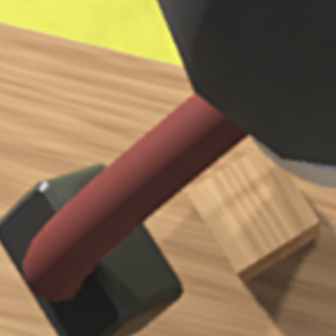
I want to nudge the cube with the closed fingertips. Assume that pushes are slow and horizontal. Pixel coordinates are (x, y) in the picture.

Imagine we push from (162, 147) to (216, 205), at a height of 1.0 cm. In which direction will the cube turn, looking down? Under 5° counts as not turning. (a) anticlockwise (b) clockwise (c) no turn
a
